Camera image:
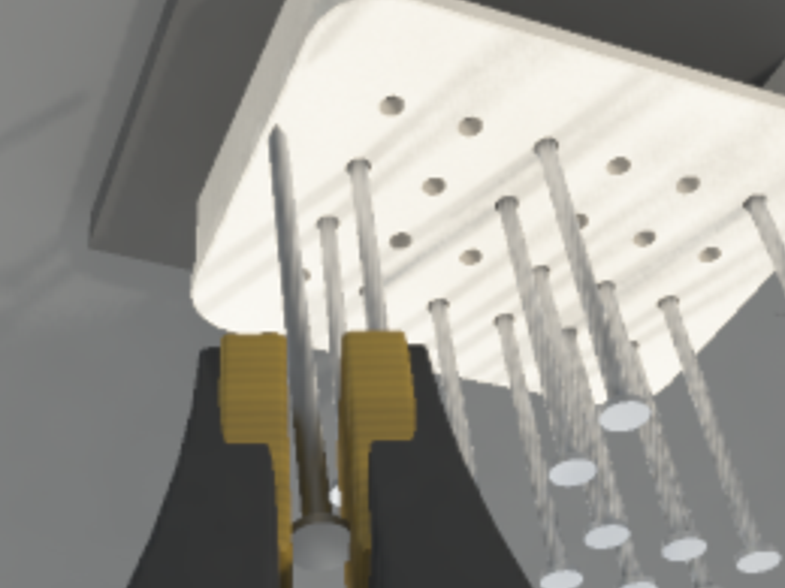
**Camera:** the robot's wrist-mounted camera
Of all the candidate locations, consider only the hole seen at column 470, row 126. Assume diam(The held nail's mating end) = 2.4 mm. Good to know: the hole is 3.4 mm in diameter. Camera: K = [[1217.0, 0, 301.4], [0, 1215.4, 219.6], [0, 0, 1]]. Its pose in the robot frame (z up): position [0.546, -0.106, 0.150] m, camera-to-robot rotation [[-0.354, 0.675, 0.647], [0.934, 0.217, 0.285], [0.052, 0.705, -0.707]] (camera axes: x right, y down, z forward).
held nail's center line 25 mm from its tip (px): [288, 241]
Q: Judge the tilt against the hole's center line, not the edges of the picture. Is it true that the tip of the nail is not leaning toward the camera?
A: Yes
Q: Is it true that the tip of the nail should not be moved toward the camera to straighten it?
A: No
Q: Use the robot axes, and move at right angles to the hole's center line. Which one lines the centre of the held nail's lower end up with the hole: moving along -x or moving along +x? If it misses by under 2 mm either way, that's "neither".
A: -x
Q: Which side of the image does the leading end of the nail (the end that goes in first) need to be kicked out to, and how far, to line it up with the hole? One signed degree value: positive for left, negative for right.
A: -3°
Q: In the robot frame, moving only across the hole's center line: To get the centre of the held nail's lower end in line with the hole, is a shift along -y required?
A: no
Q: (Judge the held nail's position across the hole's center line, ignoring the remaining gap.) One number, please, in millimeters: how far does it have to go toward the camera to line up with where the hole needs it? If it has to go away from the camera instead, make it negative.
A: -10.2 mm
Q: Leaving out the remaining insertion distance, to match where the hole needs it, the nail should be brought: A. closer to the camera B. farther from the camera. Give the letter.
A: B
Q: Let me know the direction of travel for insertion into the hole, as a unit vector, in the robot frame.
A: [0.00, 0.00, -1.00]
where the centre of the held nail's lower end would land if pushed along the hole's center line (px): [274, 94]
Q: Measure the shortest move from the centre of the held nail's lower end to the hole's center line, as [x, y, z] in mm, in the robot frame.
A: [-2.9, 25.9, 0.0]
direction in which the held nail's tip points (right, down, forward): [-0.07, -0.55, 0.83]
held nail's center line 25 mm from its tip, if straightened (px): [284, 276]
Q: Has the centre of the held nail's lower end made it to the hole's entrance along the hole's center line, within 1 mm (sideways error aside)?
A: no
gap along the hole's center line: 5.8 mm
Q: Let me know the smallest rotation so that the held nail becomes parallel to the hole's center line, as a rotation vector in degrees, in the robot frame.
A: [-3, 11, 0]
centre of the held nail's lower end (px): [276, 124]
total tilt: 11 deg
